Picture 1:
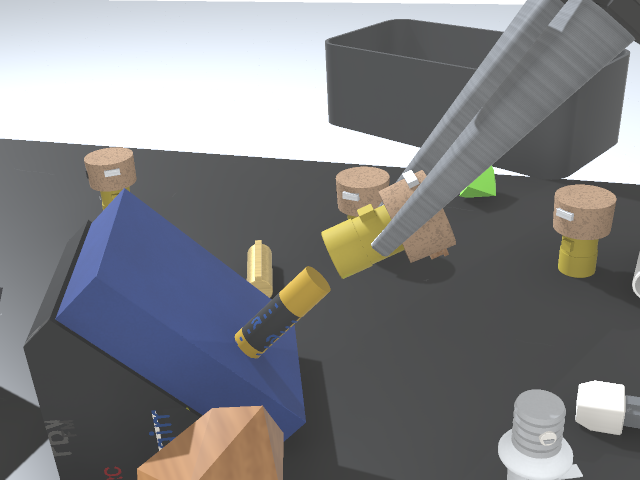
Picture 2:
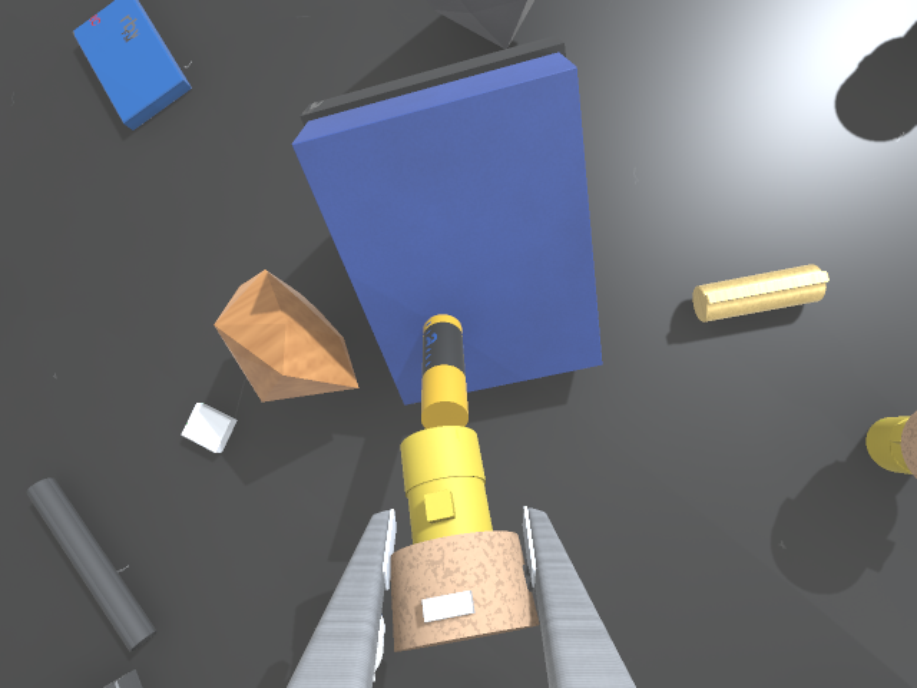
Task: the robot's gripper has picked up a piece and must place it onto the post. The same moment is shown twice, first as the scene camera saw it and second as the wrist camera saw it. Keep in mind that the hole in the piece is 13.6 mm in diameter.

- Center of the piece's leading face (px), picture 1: (331, 255)
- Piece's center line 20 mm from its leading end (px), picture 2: (450, 521)
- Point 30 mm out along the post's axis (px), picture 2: (447, 513)
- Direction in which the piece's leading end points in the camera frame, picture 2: [-0.16, -0.84, 0.51]
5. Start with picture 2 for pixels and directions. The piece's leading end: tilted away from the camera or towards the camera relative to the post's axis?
Towards
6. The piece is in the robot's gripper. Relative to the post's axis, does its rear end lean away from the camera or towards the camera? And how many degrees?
21° away
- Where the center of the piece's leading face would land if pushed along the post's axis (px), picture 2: (438, 409)
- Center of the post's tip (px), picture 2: (444, 418)
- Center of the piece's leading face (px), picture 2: (438, 440)
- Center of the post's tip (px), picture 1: (318, 279)
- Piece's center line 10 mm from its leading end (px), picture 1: (355, 244)
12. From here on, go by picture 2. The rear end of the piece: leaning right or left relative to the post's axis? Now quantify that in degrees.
7° right
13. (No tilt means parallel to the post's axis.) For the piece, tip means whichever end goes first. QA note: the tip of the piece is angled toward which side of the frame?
Left
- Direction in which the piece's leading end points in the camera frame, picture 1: [-0.91, 0.41, 0.08]
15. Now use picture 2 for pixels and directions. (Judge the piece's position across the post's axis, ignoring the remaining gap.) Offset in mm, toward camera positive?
3.4 mm
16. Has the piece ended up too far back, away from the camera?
No
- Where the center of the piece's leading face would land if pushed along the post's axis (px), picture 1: (311, 274)
